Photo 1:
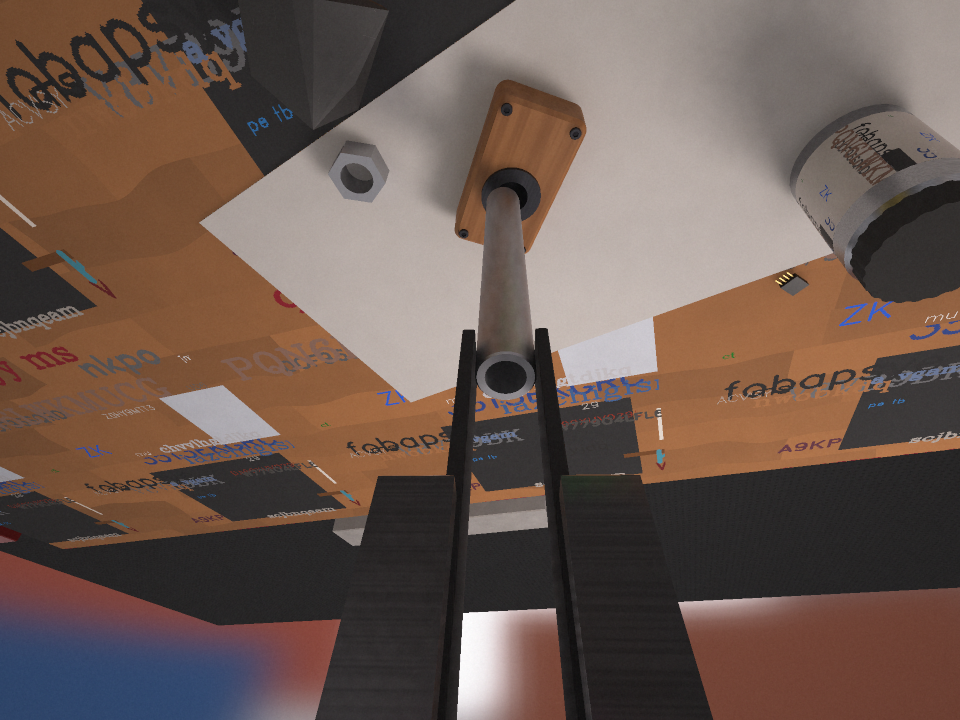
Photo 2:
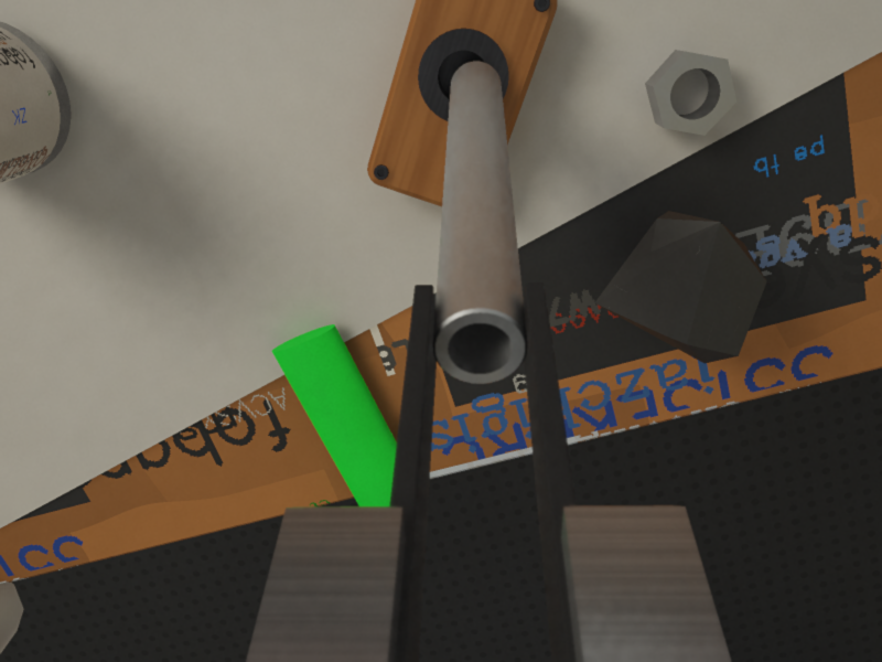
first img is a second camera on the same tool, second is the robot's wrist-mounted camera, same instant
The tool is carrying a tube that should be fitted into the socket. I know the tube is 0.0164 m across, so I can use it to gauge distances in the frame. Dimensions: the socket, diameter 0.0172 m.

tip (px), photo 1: [502, 203]
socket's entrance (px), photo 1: [510, 197]
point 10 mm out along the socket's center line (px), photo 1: [511, 208]
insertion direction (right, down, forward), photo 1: [0.03, -0.76, 0.65]
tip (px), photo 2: [475, 87]
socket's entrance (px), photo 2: [463, 77]
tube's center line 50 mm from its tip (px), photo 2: [476, 147]
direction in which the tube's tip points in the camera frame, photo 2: [0.03, -0.59, 0.81]
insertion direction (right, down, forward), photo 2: [0.03, -0.39, 0.92]
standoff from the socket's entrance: 9.5 mm
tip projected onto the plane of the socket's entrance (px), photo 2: [475, 84]
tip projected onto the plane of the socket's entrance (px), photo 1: [502, 193]
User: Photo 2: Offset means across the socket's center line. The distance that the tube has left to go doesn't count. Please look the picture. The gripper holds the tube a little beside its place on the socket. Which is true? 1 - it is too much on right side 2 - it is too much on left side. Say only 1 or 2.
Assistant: 1
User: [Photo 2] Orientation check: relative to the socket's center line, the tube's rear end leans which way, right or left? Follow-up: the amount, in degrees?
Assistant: 0 degrees
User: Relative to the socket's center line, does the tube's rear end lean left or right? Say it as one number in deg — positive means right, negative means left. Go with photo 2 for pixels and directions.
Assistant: 0
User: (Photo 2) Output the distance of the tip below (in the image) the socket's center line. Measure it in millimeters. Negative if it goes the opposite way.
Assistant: +2.2
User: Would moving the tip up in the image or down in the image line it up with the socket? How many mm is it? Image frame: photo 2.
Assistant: up, 2.2 mm
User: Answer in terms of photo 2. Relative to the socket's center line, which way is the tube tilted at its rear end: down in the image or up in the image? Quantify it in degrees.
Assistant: down, 13 degrees
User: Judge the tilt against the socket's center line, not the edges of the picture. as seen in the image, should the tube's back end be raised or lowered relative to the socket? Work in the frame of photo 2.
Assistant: it should be raised.
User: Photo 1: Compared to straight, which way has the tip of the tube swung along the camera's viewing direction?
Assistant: Away from the camera
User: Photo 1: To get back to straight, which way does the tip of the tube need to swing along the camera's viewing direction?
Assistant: Toward the camera
